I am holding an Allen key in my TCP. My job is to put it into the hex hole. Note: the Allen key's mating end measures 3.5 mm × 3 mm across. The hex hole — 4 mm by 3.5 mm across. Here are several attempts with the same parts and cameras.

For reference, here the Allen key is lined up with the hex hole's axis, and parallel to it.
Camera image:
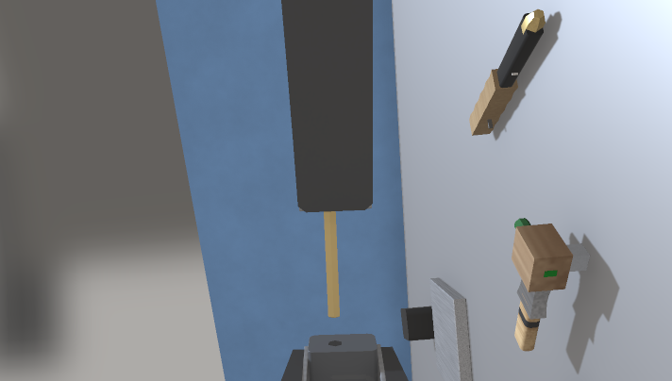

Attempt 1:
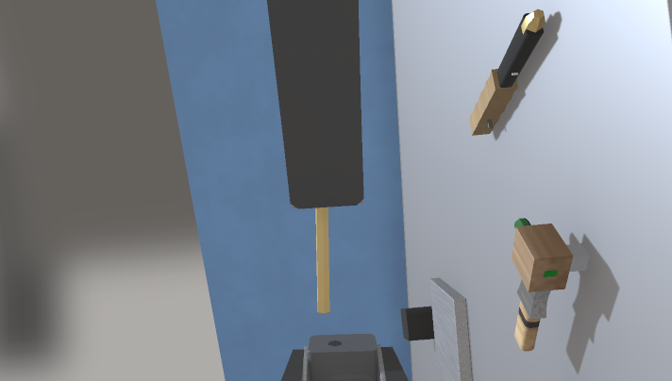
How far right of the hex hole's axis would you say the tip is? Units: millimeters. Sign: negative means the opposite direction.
-3

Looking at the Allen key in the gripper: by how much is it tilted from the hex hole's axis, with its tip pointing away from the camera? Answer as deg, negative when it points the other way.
-3
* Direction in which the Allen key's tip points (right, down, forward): [0.02, 0.99, 0.12]

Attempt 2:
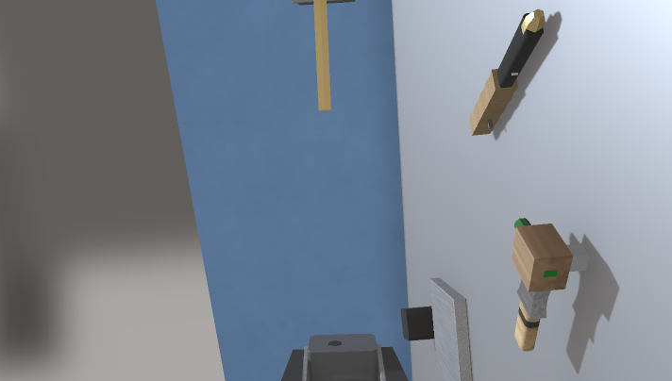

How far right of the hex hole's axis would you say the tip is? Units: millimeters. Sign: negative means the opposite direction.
0

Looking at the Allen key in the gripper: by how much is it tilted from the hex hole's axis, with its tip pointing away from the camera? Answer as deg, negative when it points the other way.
0
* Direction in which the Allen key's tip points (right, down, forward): [0.05, 0.98, 0.17]

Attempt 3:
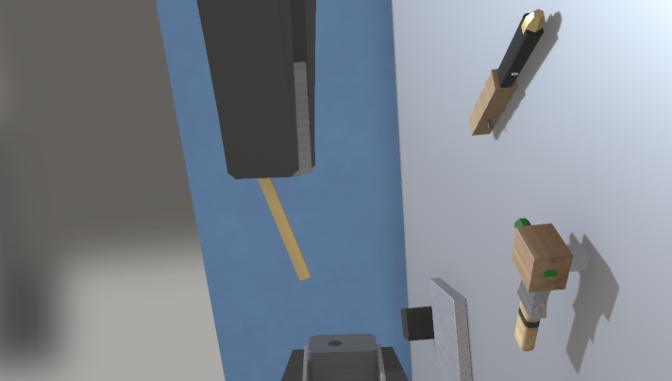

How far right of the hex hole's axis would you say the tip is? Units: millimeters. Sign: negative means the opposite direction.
-7

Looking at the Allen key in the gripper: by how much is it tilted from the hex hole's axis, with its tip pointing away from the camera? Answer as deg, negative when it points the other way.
-8
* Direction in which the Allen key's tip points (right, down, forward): [0.38, 0.92, 0.03]

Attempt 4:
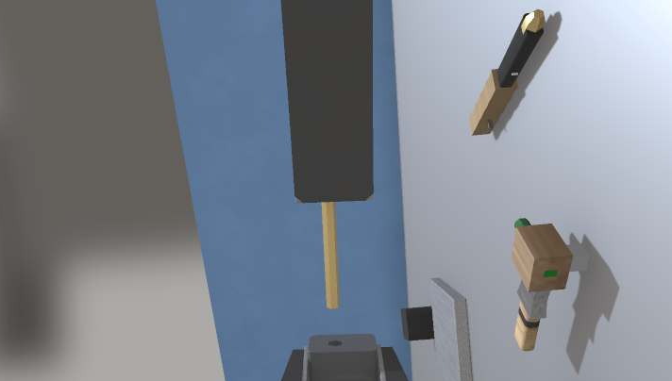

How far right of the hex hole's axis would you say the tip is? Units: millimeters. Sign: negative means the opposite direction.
0

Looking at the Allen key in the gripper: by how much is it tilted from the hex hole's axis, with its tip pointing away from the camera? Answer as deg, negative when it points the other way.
6
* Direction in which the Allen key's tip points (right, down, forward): [0.05, 0.96, 0.26]

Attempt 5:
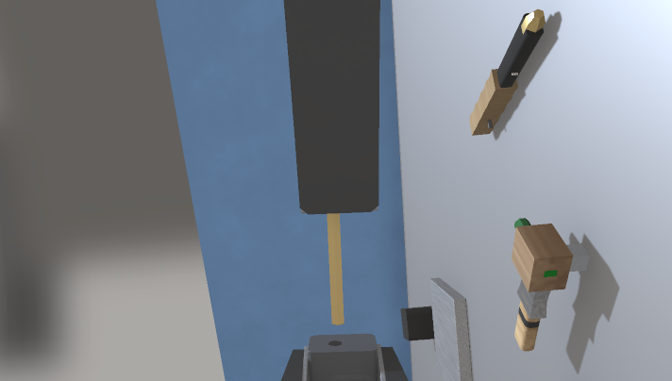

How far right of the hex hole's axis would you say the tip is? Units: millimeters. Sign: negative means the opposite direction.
1

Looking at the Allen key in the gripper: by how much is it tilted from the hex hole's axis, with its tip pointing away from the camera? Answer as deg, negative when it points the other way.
0
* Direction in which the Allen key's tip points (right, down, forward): [0.05, 0.98, 0.17]

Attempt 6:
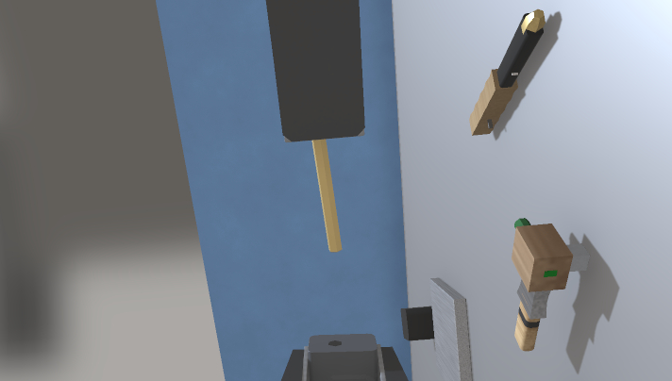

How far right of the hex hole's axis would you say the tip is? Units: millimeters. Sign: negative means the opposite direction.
1

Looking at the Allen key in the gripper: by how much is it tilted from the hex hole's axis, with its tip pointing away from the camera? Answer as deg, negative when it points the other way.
10
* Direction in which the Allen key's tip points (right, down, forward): [0.15, 0.93, 0.33]
